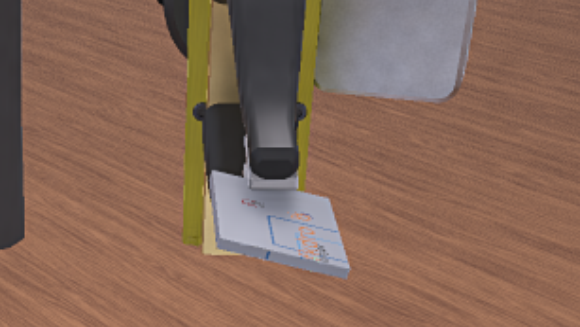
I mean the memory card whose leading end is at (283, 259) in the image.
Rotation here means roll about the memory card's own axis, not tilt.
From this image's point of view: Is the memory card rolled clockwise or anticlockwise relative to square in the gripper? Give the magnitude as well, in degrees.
15° clockwise

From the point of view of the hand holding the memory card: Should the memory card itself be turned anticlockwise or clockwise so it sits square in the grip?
Clockwise

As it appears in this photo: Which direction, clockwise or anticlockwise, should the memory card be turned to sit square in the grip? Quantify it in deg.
15° anticlockwise
